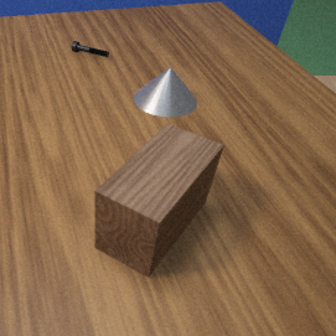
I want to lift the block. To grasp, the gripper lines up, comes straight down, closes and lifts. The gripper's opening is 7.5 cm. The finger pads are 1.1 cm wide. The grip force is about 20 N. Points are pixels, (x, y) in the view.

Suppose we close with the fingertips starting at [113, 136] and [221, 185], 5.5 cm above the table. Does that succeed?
No.
